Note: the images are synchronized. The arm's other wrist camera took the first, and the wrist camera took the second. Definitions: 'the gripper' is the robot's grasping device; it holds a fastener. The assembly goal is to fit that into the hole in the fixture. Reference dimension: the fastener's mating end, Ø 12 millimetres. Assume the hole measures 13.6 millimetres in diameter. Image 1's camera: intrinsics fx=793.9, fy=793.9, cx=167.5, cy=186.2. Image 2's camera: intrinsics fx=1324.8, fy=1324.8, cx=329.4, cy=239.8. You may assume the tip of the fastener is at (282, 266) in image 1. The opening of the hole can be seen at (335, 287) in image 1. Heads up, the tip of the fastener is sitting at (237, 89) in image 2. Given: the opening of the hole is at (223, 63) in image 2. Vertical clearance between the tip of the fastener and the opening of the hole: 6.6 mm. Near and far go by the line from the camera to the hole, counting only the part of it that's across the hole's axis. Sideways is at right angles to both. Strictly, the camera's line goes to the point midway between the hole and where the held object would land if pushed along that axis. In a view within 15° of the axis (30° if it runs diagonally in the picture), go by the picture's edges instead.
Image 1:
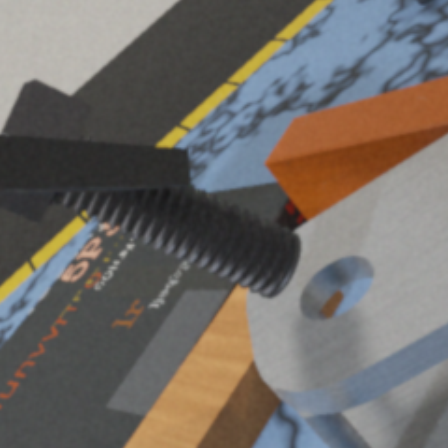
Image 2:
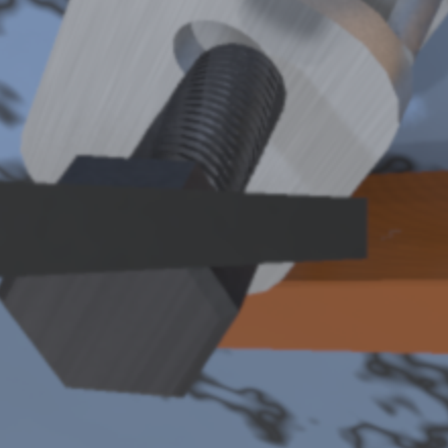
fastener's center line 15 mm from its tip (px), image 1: (201, 228)
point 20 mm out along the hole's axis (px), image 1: (265, 197)
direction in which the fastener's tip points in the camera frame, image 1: [0.89, 0.41, 0.21]
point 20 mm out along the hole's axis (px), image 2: (154, 181)
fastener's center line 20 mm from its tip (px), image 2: (195, 162)
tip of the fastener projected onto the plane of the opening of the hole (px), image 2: (258, 51)
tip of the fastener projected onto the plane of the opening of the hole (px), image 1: (305, 293)
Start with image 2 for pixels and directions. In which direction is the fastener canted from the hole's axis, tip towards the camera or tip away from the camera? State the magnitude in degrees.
25.5° away
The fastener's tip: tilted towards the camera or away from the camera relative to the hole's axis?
away
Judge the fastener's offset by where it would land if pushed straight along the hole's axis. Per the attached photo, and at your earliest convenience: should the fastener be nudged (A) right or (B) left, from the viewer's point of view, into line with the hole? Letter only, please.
B
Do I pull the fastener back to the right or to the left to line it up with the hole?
left
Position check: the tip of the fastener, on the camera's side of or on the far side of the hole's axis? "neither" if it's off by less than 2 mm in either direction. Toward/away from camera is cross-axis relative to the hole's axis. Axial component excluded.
camera's side
